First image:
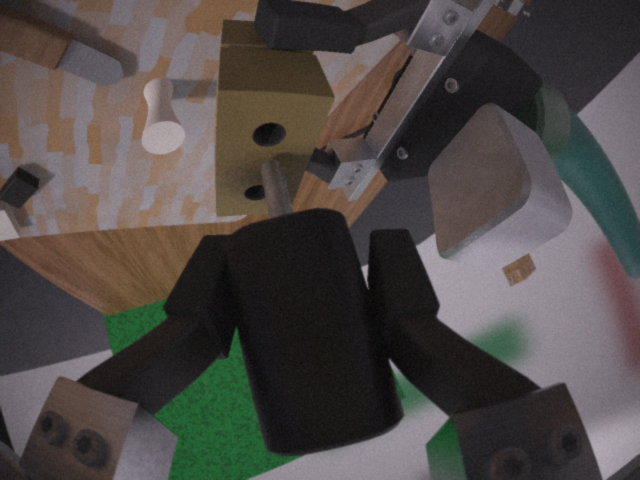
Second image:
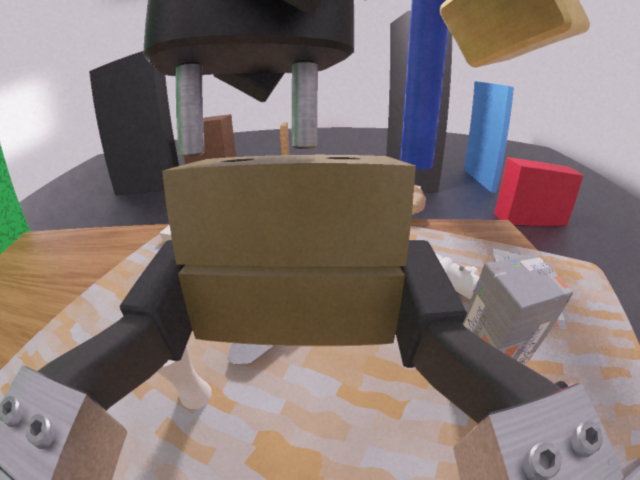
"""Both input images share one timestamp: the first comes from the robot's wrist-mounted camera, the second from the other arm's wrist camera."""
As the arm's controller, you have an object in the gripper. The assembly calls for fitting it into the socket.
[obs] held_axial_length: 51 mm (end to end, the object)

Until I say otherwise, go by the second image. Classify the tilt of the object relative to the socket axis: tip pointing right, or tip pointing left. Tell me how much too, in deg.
0 deg
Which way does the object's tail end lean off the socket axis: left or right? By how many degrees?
0 deg
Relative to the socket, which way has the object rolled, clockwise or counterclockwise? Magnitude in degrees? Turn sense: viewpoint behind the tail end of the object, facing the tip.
19 deg counterclockwise
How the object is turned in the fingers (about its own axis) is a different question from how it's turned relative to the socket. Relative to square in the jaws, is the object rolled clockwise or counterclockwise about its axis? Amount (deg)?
1 deg clockwise
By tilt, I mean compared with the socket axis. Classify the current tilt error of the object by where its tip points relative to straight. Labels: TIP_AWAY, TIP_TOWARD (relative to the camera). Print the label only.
TIP_AWAY
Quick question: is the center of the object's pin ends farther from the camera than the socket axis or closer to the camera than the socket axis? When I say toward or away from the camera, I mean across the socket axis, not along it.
closer
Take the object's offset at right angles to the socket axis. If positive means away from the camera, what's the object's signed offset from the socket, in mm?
-3 mm
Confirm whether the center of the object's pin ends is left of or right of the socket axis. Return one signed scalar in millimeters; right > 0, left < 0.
-7
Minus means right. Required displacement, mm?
-7 mm
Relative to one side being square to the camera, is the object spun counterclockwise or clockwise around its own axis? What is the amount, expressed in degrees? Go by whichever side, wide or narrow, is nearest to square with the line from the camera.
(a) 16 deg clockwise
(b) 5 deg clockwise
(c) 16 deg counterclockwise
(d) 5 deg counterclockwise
d
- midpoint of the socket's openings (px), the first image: x=262, y=167
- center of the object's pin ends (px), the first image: x=278, y=190
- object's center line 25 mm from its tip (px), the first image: x=302, y=295
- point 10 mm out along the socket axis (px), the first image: x=268, y=206
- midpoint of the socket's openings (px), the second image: x=289, y=158
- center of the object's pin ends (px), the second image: x=249, y=151
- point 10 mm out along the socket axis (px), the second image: x=288, y=102
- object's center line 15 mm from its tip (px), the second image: x=248, y=62
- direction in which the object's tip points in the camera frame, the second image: [-0.01, 0.93, 0.37]
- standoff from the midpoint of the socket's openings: 2 mm
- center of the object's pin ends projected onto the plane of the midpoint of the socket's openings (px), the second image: x=249, y=161
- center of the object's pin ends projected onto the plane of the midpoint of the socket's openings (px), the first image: x=277, y=184
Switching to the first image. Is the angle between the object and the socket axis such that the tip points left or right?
left
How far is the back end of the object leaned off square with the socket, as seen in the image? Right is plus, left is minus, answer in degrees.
2°
